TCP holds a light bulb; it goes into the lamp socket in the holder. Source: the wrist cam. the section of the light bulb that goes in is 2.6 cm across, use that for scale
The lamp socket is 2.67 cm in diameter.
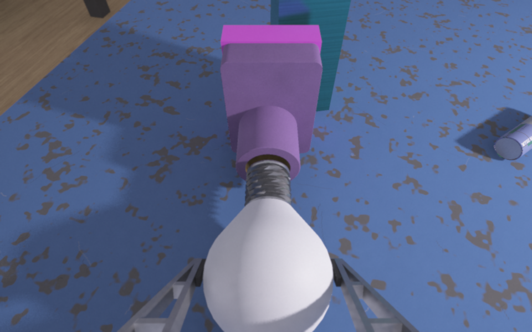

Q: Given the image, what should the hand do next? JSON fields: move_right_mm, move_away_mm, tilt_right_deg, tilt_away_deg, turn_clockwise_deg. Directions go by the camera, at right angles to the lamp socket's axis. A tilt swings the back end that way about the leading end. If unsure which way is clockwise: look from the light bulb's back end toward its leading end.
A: {"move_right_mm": -0.1, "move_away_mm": -0.1, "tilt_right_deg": 0, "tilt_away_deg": 0, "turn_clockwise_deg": 0}
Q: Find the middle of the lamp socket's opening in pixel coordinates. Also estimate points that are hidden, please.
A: (267, 168)
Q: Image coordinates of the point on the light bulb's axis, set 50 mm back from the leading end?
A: (268, 254)
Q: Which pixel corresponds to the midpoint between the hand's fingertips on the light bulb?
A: (268, 262)
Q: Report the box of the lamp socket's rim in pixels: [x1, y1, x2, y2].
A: [245, 154, 290, 181]
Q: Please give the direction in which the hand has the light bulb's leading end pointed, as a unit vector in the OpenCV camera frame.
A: [0.00, -0.79, 0.62]
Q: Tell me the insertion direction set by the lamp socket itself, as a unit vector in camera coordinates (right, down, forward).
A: [0.00, -0.79, 0.62]
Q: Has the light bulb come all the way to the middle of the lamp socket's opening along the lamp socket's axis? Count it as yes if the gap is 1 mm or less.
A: No
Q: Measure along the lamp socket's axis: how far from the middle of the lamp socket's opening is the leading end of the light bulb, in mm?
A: 2.7 mm
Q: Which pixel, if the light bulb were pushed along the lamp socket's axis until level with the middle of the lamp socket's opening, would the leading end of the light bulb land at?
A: (268, 168)
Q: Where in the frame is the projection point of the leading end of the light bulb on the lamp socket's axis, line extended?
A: (267, 172)
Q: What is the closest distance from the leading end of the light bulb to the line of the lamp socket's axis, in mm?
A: 0.2 mm
